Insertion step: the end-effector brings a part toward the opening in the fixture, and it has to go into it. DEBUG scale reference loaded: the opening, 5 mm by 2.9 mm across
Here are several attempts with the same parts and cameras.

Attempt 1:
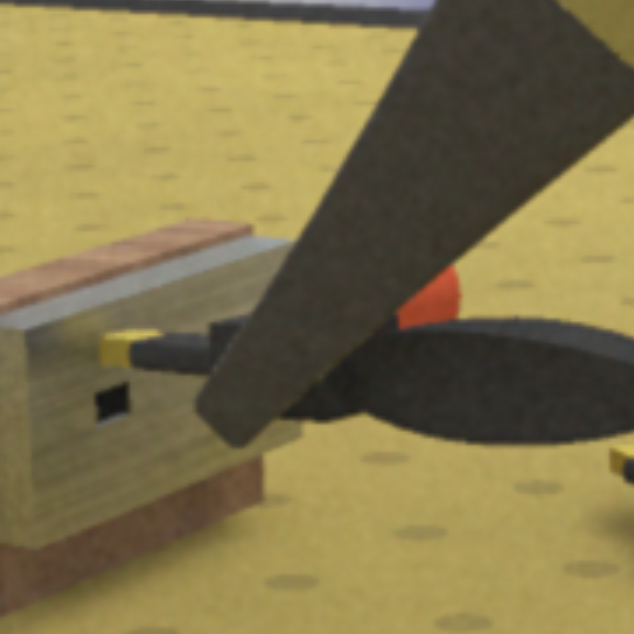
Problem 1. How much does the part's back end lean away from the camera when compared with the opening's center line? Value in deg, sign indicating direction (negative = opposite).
-4
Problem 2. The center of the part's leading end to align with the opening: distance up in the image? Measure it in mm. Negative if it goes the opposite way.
-5.3
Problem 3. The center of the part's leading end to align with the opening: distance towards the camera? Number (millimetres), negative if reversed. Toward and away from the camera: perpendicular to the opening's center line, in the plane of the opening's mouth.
-1.3
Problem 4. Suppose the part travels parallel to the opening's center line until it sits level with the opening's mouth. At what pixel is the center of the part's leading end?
(112, 346)

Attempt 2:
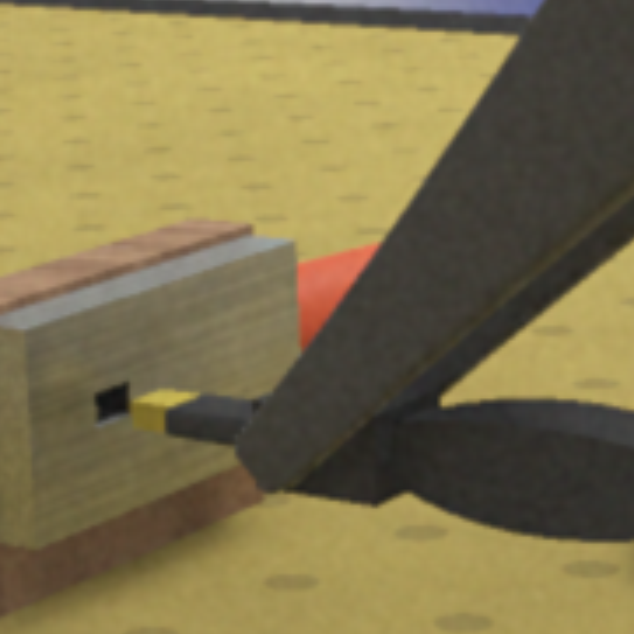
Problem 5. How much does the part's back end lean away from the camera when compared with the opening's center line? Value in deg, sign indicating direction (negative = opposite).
0
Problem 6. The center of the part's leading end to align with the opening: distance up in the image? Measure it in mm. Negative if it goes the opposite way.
0.0
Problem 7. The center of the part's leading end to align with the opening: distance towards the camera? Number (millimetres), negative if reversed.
0.0
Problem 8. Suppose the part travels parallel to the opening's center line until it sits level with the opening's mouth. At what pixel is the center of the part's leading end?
(113, 403)

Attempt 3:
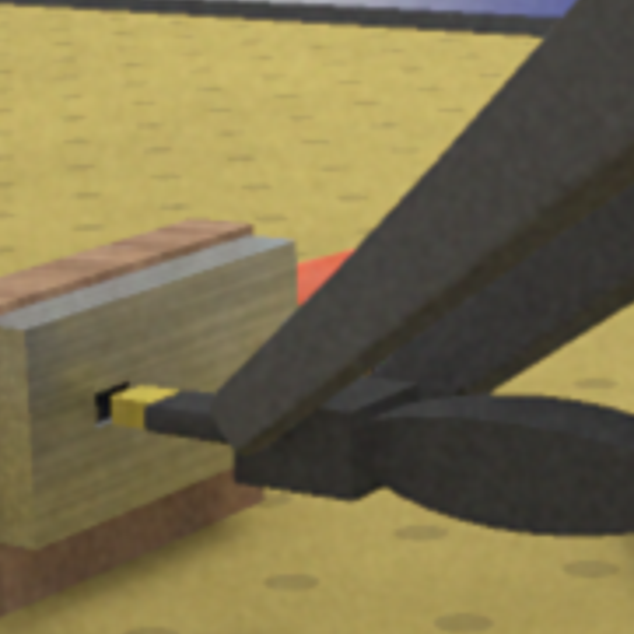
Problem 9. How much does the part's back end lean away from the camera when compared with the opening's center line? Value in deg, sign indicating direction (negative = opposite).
0
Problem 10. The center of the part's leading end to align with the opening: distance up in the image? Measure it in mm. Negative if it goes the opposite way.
-0.1
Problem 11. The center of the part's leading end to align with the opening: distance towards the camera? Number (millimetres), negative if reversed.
0.0
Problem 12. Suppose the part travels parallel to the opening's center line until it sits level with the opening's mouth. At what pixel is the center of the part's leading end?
(113, 403)

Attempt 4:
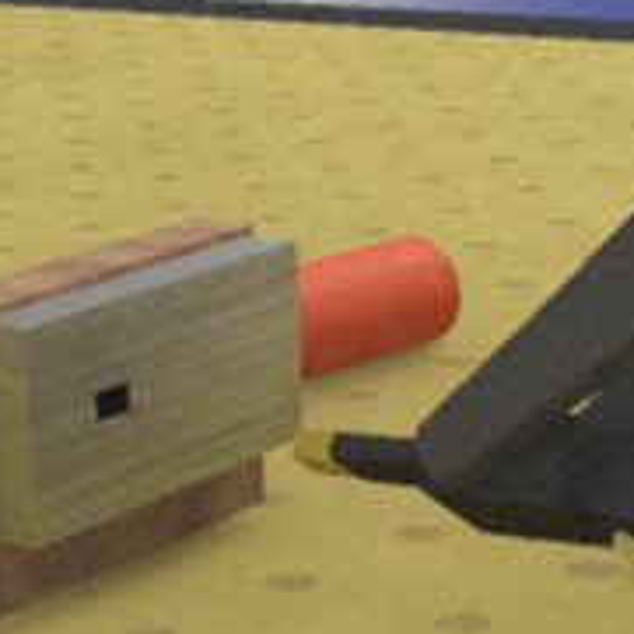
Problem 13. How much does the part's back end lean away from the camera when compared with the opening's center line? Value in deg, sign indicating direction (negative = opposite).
0
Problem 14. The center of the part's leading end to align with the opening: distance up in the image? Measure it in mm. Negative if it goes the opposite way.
1.8
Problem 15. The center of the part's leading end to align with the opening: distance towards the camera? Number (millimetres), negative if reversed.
0.6
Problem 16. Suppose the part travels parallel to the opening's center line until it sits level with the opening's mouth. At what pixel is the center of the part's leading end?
(114, 422)

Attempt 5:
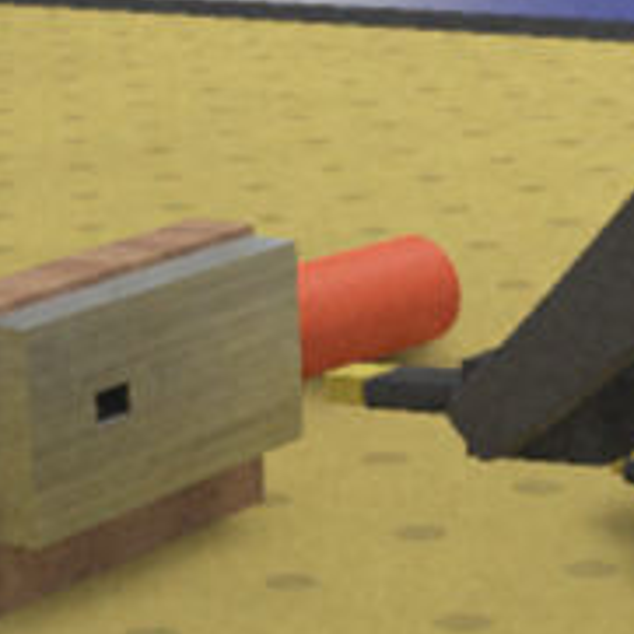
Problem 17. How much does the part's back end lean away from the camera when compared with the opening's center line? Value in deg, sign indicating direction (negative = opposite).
-2
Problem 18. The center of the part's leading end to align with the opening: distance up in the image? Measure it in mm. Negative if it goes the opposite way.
-4.6
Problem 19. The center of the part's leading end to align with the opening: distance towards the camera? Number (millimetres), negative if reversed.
-4.8
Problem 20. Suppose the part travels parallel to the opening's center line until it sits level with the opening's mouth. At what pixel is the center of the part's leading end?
(89, 350)

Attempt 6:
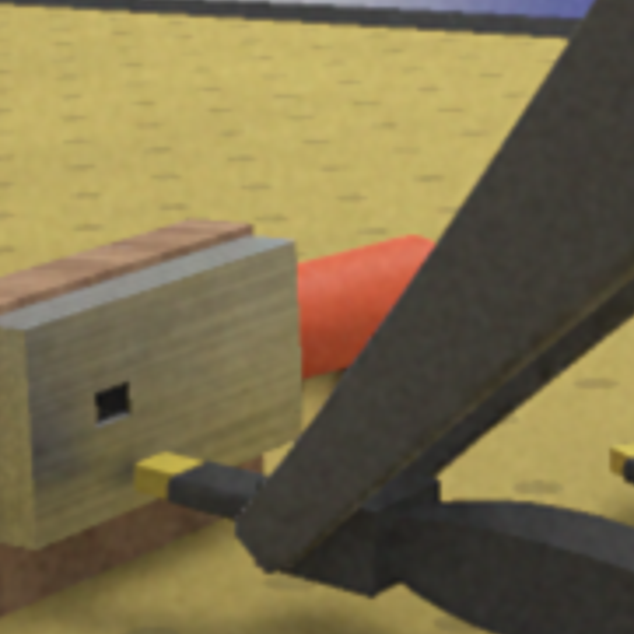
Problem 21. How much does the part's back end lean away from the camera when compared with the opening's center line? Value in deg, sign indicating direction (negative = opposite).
2
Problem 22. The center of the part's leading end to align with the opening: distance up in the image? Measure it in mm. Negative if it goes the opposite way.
5.8
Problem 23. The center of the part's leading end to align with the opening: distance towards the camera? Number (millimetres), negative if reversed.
5.6
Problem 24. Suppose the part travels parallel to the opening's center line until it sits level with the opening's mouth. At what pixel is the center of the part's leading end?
(138, 469)

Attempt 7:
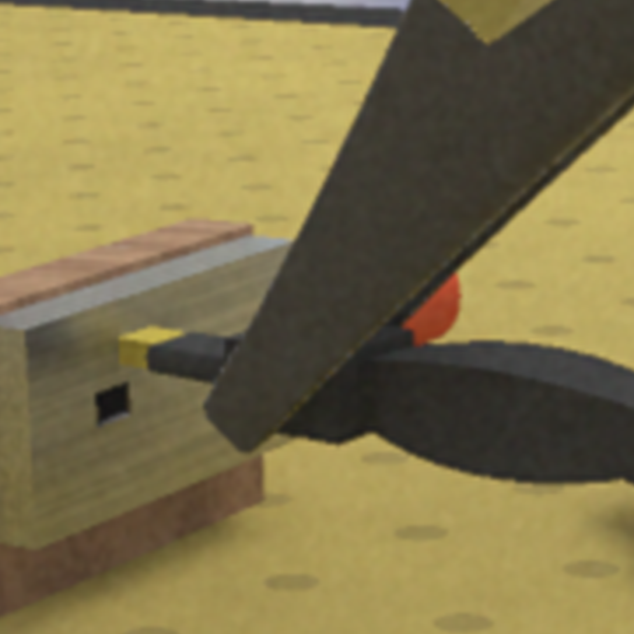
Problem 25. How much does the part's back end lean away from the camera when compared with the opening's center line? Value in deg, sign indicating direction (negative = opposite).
-5
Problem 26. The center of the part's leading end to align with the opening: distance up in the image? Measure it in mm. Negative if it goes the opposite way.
-5.8
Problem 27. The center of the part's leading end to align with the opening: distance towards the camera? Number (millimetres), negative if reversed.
1.7
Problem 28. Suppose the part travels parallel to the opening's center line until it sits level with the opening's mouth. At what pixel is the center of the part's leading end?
(131, 345)

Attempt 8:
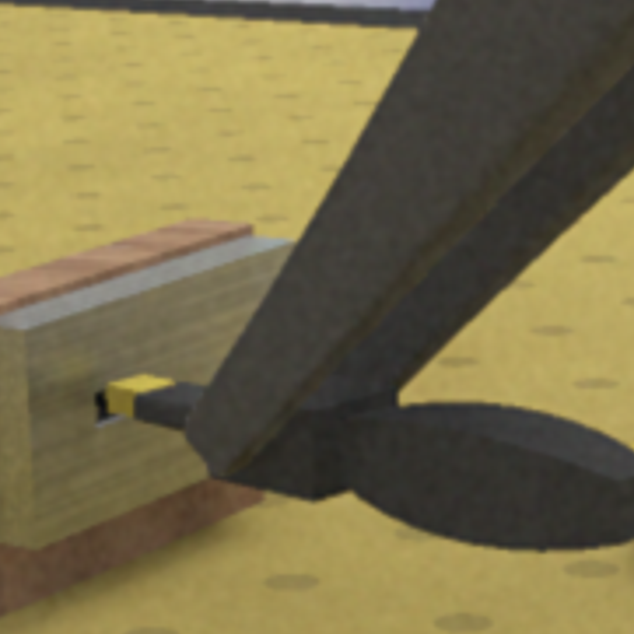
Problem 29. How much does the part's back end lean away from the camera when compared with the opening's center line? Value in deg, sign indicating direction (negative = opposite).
-8
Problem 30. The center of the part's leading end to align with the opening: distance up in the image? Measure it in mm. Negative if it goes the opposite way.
-1.2
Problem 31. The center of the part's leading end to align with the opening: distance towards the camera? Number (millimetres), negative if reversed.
-1.4
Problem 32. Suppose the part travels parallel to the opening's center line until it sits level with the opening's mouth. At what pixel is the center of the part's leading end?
(106, 390)
